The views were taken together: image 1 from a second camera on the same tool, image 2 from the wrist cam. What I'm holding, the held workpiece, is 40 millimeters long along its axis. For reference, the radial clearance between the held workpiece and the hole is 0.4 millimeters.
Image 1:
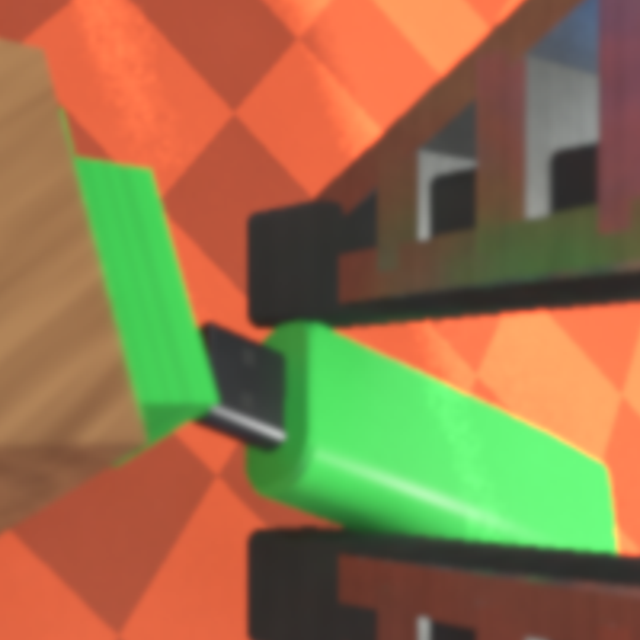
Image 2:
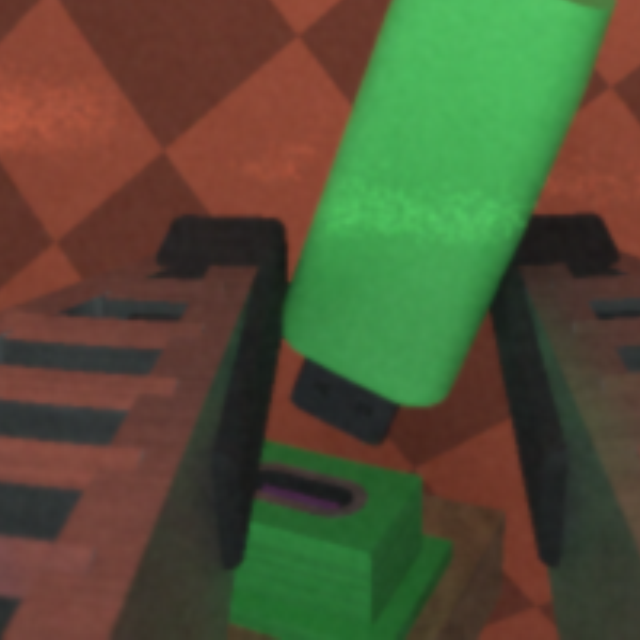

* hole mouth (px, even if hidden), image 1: [133, 321]
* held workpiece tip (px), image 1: [199, 370]
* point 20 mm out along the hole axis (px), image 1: [337, 334]
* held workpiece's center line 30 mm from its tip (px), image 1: [496, 496]
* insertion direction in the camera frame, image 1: [-0.82, 0.00, -0.57]
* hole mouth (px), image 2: [299, 489]
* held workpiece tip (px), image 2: [336, 419]
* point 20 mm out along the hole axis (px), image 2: [289, 271]
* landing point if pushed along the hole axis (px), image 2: [338, 485]
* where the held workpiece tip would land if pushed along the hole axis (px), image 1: [127, 367]

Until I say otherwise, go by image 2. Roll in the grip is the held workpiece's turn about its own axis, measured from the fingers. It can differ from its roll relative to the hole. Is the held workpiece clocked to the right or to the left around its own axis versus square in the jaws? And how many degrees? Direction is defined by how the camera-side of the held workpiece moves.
left, 22 degrees

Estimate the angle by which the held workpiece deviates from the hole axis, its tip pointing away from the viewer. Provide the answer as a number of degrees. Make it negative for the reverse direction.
10

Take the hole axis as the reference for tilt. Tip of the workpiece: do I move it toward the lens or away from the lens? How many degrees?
Toward the lens, 10°

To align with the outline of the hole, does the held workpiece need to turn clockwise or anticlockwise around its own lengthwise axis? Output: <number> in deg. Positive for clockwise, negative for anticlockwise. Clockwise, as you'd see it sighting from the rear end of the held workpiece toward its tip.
2

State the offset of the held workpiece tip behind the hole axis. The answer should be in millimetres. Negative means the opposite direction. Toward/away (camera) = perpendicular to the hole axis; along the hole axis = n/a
0.4

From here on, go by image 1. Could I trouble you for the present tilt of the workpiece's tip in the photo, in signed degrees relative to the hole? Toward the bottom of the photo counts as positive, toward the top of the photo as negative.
-18°

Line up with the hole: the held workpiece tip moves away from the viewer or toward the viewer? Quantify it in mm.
toward, 0.4 mm

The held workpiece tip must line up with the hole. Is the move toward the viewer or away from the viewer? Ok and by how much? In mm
toward, 0.4 mm
